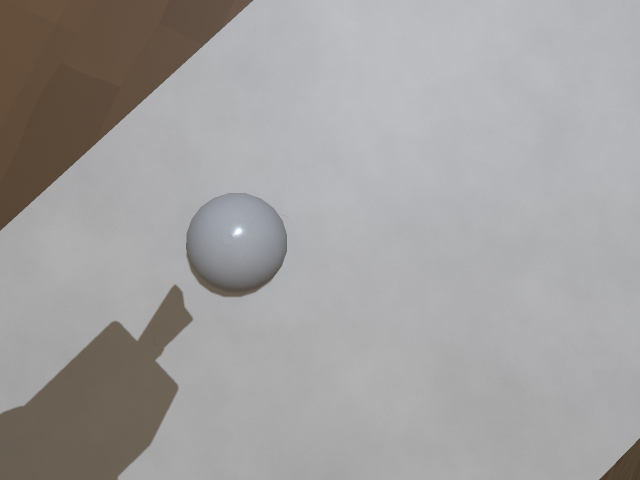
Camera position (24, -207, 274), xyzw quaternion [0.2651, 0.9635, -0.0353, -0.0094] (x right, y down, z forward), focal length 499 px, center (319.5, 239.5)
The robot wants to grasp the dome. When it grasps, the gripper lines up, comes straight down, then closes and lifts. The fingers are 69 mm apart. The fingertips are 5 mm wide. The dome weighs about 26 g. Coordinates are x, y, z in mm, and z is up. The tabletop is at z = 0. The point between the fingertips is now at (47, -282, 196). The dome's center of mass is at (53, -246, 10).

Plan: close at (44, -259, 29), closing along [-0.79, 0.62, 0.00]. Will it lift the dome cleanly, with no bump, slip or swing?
No.
